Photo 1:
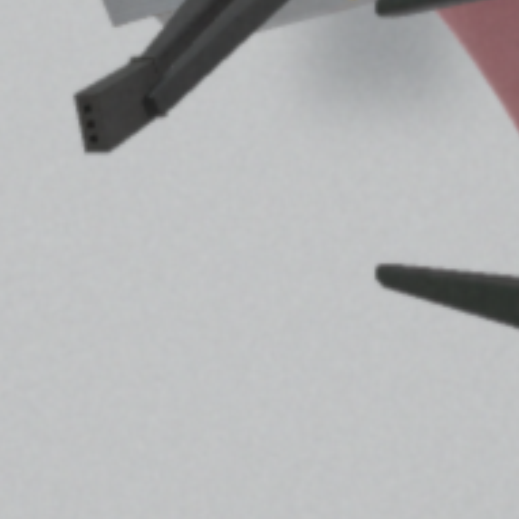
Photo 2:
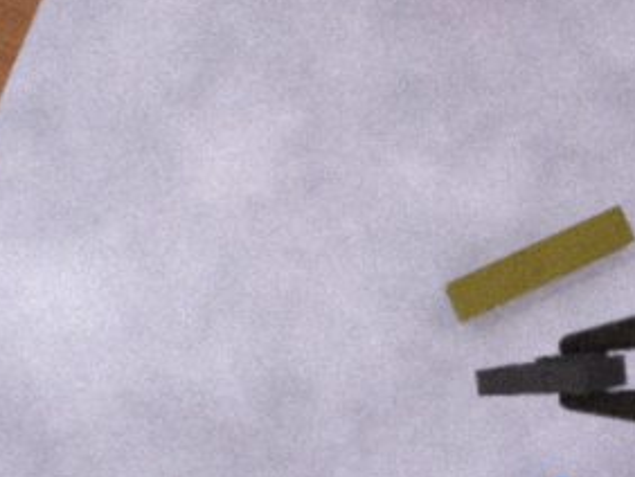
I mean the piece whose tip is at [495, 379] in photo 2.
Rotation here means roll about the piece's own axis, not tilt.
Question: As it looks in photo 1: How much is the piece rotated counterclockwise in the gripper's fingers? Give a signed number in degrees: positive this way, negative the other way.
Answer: -9.0
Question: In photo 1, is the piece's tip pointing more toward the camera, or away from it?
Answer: toward
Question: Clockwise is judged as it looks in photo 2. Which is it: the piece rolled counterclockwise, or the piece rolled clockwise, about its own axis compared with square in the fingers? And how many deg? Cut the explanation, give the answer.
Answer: counterclockwise, 9.0°
